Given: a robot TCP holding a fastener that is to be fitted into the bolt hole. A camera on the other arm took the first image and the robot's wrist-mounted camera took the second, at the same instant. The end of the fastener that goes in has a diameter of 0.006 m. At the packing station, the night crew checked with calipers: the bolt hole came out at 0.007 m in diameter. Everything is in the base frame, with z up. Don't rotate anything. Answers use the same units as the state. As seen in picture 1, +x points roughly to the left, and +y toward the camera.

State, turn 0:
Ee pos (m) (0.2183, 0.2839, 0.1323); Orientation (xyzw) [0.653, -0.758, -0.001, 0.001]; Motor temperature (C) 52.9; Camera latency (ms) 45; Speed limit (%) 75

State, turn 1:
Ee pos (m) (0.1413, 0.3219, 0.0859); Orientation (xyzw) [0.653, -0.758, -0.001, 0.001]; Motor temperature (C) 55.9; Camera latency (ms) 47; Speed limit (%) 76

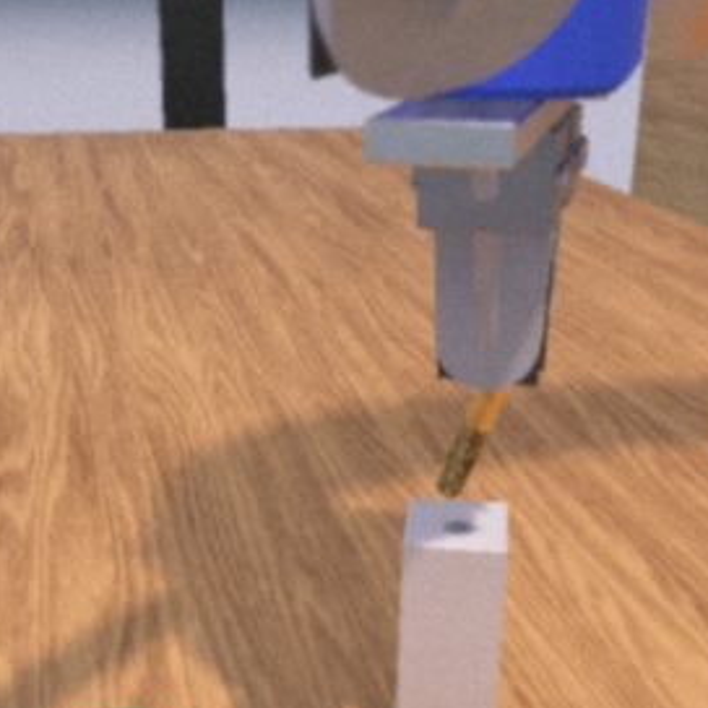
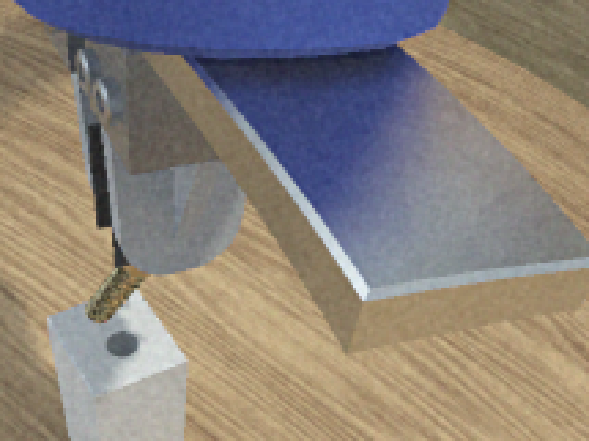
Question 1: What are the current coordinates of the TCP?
(0.1413, 0.3219, 0.0859)
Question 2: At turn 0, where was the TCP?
(0.2183, 0.2839, 0.1323)
